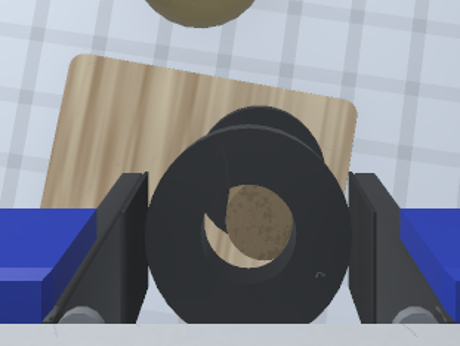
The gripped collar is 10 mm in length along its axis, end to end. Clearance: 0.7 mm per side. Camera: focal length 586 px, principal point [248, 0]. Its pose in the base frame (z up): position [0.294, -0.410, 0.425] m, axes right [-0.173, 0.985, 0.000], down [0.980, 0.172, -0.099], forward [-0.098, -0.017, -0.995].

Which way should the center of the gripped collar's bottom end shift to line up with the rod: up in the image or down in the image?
down
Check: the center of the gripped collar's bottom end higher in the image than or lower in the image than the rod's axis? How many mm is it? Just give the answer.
higher, 1.1 mm
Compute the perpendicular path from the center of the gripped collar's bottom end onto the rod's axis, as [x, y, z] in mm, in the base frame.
[0.4, 3.6, 0.0]
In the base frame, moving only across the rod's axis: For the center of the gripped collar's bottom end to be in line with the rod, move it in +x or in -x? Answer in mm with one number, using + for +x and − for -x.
0.4
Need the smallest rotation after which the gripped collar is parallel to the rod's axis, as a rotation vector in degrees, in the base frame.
[0, 2, 0]
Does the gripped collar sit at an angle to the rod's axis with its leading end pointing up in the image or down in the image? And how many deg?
down, 2°
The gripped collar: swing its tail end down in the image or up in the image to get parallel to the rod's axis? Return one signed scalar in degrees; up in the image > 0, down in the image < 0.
-2
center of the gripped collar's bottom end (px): [248, 221]
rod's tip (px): [264, 220]
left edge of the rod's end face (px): [225, 220]
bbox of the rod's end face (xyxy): [225, 180, 303, 260]
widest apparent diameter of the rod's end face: 80 px
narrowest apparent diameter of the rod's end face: 77 px
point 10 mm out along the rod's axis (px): [265, 233]
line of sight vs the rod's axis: 15°
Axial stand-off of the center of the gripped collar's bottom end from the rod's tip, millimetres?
Hard to tell from nearly end-on: about 1 to 16 mm. A side view would help.
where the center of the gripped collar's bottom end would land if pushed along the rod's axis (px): [248, 215]
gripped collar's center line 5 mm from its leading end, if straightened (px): [248, 228]
